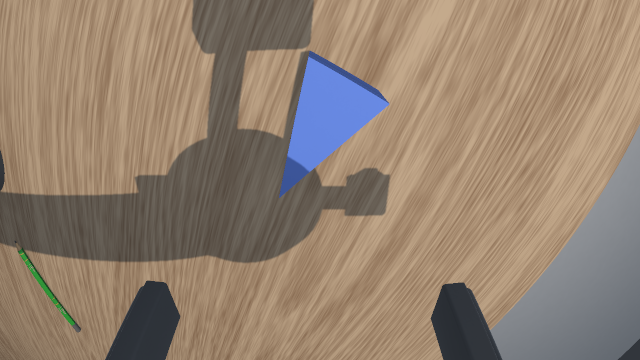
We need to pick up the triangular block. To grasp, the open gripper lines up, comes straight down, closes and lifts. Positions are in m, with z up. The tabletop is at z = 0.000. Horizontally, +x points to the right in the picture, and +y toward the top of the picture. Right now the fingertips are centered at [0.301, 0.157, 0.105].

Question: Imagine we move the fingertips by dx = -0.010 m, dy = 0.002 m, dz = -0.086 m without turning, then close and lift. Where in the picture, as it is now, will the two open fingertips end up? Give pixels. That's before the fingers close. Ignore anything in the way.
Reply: [209, 180] and [373, 180]

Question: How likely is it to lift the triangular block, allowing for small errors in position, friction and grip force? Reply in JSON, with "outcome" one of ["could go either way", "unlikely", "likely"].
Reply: {"outcome": "likely"}

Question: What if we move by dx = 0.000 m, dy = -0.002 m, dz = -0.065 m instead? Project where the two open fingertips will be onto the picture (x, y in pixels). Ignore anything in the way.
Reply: [217, 207] and [398, 207]

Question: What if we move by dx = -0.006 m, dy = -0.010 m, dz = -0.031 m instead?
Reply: [190, 263] and [398, 265]

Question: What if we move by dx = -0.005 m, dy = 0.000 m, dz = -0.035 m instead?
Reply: [189, 240] and [401, 241]

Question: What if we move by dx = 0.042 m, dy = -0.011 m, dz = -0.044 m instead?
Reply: [298, 248] and [483, 242]
